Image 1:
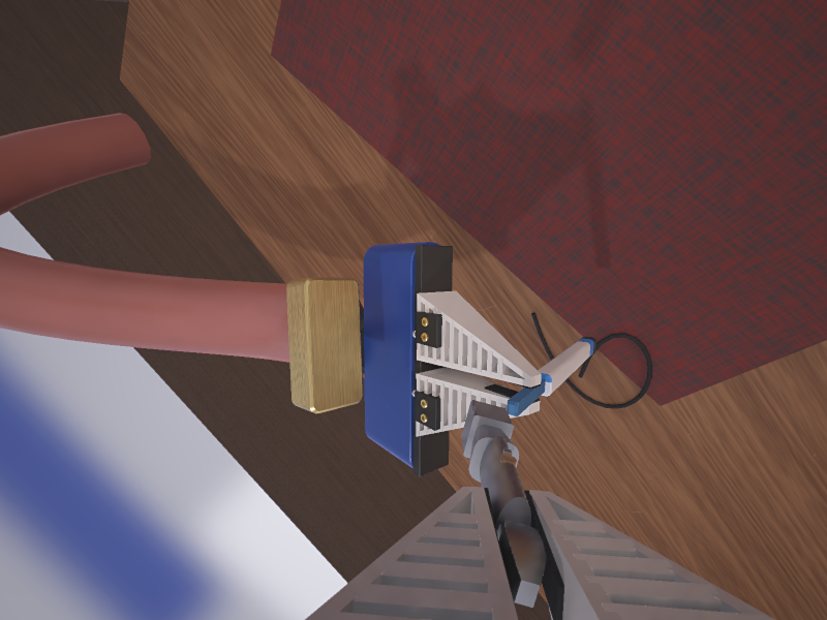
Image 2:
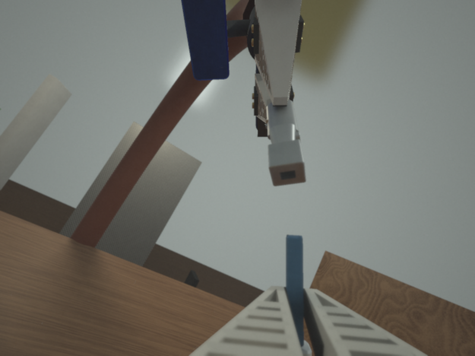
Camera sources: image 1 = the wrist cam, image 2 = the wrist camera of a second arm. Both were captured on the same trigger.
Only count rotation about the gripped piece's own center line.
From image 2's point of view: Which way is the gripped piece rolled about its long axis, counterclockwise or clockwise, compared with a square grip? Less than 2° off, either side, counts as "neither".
Counterclockwise
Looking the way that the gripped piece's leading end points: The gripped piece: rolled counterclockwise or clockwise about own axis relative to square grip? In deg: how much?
Clockwise, 12.8°
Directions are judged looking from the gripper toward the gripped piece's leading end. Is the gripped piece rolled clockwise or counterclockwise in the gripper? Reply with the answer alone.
Clockwise
